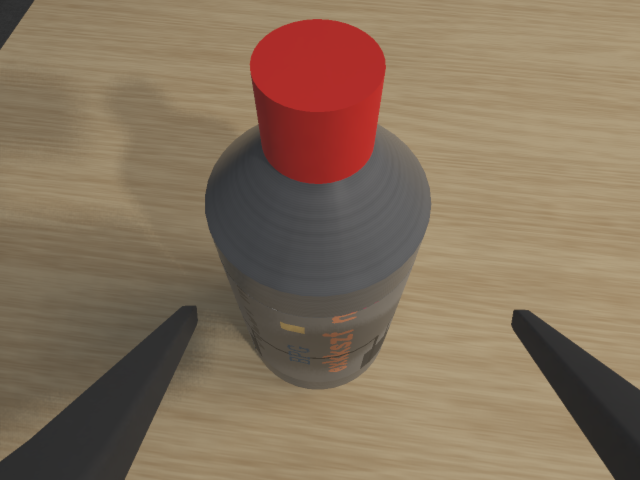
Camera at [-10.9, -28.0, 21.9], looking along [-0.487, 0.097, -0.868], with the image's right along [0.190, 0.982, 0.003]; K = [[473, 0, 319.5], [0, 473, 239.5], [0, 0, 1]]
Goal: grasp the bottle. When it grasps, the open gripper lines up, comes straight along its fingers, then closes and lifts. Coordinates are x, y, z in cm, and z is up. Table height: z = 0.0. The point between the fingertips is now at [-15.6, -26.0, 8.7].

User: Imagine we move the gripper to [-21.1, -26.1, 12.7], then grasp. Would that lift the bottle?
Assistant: Yes
